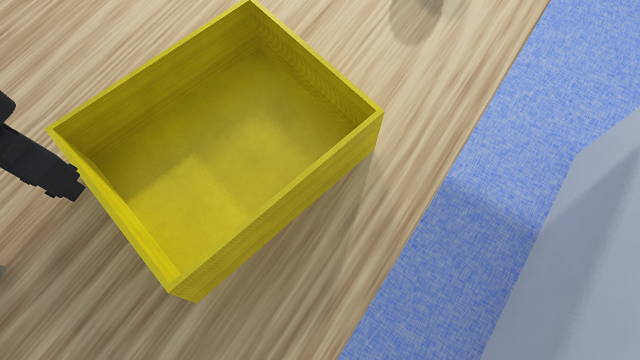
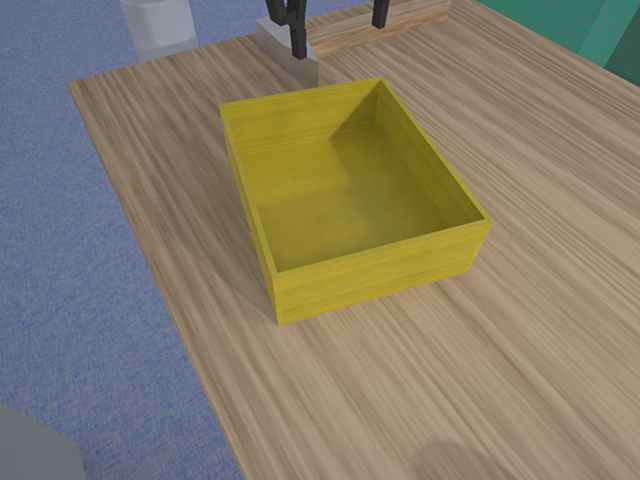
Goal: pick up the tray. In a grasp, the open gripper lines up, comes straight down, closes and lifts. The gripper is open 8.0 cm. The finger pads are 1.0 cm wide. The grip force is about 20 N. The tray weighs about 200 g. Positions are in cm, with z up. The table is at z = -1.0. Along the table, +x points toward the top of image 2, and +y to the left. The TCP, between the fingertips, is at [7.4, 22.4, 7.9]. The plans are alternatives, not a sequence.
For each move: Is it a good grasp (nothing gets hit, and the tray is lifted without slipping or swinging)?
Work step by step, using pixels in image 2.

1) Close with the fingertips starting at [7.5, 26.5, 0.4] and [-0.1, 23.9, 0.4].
Open fingertips: [294, 114] and [321, 166]
Their height above the table: 1.4 cm
Way in: clear.
The fingers overlap it by 4.5 cm from their tips.
Width at the pads: 0.4 cm
Once gripped, the pads press on it head-on.
Weight: about 200 g
Center of mass: [337, 192], 8.9 cm horizontally from the middle of where it's gripped
The pads can hold that.
Answer: Yes

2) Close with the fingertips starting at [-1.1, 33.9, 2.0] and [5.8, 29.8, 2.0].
Open fingertips: [201, 158] and [257, 109]
Their height above the table: 3.0 cm
Way in: clear.
The fingers overlap it by 2.9 cm from their tips.
They meet a corner or a slope.
That's too steep for friction to hold.
Answer: No

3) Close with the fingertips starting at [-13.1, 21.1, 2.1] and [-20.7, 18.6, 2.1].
Open fingertips: [365, 282] and [419, 400]
Their height above the table: 3.1 cm
Way in: a finger hits the tray at [361, 257].
Answer: No

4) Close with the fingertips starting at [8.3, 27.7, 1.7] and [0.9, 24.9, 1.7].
Open fingertips: [282, 97] and [310, 147]
Their height above the table: 2.7 cm
Way in: clear.
The fingers overlap it by 3.1 cm from their tips.
Width at the pads: 0.4 cm
Once gripped, the pads press on it head-on.
Weight: about 200 g
Center of mass: [337, 192], 8.9 cm horizontally from the middle of where it's gripped
The pads can hold that.
Answer: Yes

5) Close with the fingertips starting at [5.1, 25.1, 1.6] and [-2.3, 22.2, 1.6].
Open fingertips: [308, 118] and [341, 174]
Their height above the table: 2.6 cm
Way in: clear.
The fingers overlap it by 3.3 cm from their tips.
Width at the pads: 0.4 cm
Once gripped, the pads press on it head-on.
Weight: about 200 g
Center of mass: [337, 192], 8.9 cm horizontally from the middle of where it's gripped
The pads can hold that.
Answer: Yes

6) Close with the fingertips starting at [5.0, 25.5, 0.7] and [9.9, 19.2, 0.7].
Open fingertips: [304, 128] and [366, 98]
Their height above the table: 1.7 cm
Way in: a finger hits the tray at [305, 89].
Answer: No
